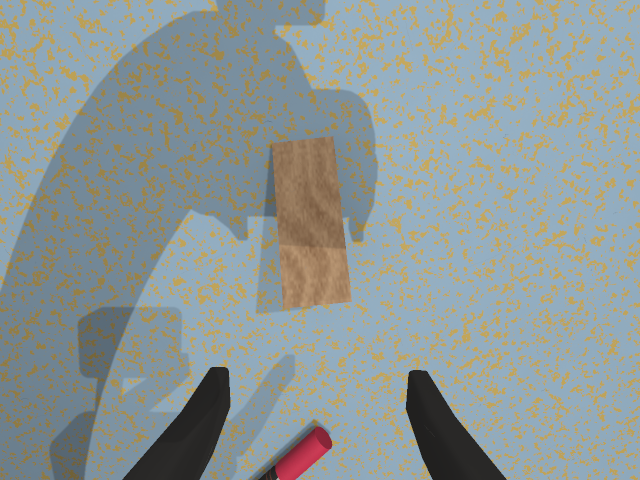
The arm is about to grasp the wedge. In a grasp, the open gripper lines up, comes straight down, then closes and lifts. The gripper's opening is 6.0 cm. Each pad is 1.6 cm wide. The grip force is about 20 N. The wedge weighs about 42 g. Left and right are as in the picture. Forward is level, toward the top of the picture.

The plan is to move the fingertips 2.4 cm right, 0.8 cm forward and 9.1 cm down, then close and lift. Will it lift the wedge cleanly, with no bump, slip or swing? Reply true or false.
false

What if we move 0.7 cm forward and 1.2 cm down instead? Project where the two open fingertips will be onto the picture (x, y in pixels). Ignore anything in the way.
(236, 349) and (400, 352)

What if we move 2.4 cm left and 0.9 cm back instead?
(162, 410) and (336, 413)
